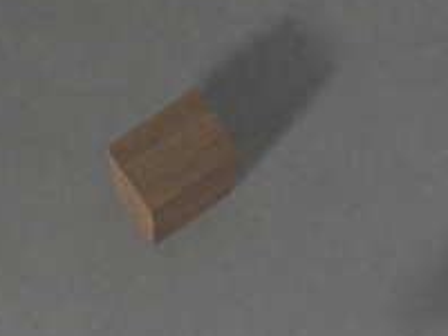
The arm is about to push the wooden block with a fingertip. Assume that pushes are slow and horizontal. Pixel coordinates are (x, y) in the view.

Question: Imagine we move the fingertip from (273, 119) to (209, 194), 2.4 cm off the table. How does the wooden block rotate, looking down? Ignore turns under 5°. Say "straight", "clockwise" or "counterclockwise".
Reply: clockwise
